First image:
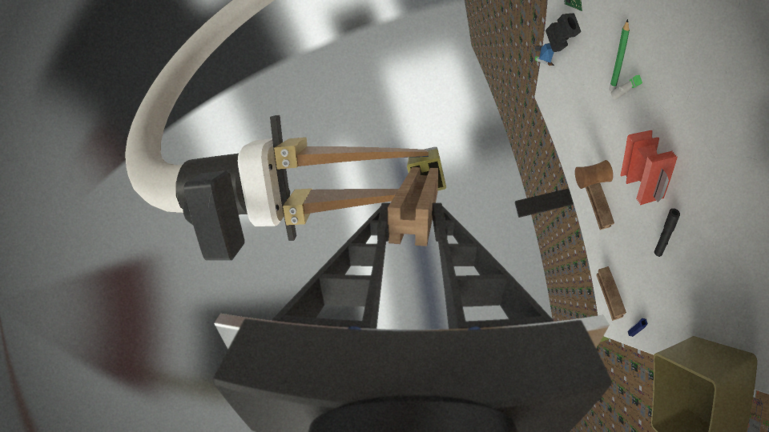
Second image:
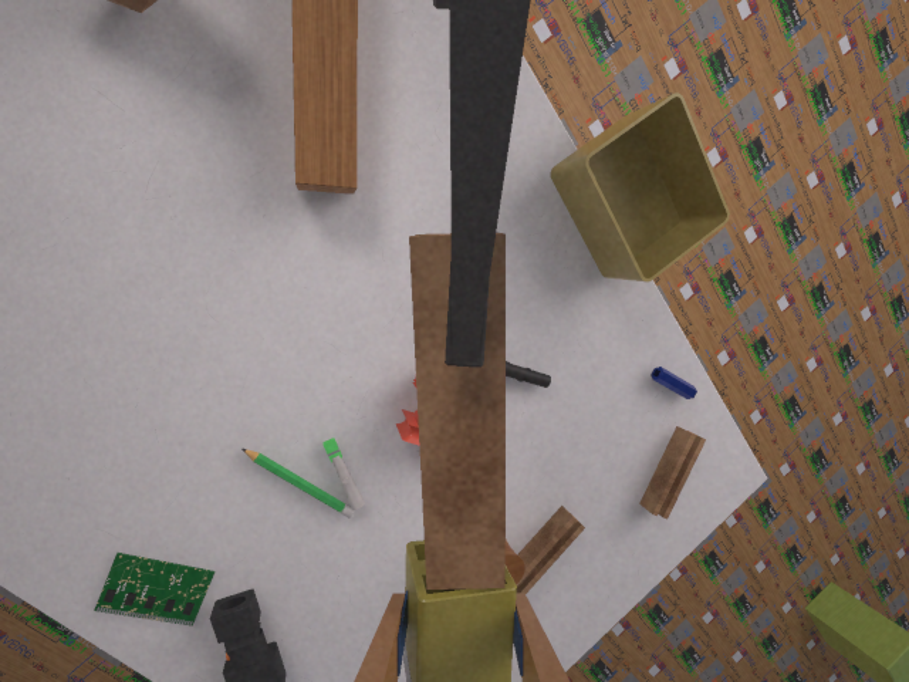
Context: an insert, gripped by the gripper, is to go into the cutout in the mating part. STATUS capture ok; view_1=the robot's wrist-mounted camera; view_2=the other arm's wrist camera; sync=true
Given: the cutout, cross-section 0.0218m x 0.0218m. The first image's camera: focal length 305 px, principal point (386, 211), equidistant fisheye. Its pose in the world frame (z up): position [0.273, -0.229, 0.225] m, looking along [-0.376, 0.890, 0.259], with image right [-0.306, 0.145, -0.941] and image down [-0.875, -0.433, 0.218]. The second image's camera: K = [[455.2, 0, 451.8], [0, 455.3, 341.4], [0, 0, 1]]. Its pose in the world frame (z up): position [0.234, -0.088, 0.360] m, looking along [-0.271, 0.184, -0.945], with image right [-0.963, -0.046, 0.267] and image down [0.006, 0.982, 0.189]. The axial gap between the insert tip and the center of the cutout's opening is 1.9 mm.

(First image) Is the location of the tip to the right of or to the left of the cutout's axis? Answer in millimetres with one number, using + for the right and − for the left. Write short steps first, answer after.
Tip at (424, 180), cutout at (426, 177)
Gap along the axis ≈ 1.9 mm
Pushed straight in, it lands at (424, 179)
Its miss has a component of 2.1 px to the left
Scale that way ≈ 1.27 px/mm
Offset = 2.1 / 1.27 = 1.7 mm
So: -1.7
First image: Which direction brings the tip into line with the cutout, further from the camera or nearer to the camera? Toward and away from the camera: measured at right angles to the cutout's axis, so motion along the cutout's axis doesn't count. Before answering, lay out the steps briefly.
The first image: tip at (424, 180), cutout at (426, 177)
The second image: tip at (465, 560), cutout at (457, 563)
Let g be the gap along the axis, d the offset away from the first image's camera, and s the offset to the right in the first image
s ≈ -1.7 mm
In the first image it looks 2.3 mm out along the axis: 0.32 g + 0.95 d + 0.01 s = 2.3
In the second image it looks 0.7 mm out along the axis: 0.83 g + 0.05 d + 0.56 s = 0.7
Solving: g = 1.9 mm, d = 1.8 mm
So: Nearer
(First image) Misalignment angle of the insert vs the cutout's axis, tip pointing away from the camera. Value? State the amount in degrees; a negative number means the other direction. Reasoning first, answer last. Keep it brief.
If it were straight, the insert would be seen about 19° from end-on
It's seen about 16° from end-on
Its rear end leans 19 - 16 = 3° nearer to the camera, so its tip points further from the camera
So: 3
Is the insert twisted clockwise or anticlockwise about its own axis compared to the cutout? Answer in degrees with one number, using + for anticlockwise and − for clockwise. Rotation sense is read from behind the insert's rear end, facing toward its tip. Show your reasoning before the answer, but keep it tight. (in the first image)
Across its tip, its midline runs from (412, 179) to (437, 180)
Matched to the cutout, that would run from (412, 182) to (437, 177)
So it's rolled about 14° clockwise
So: -14
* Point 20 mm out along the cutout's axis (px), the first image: (427, 186)
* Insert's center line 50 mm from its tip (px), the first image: (417, 201)
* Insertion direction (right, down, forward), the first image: [0.11, -0.42, 0.90]
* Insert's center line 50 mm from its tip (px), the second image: (461, 393)
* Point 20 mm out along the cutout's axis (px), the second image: (460, 497)
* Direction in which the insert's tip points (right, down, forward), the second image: [0.03, 0.97, 0.25]
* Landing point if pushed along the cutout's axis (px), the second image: (464, 566)
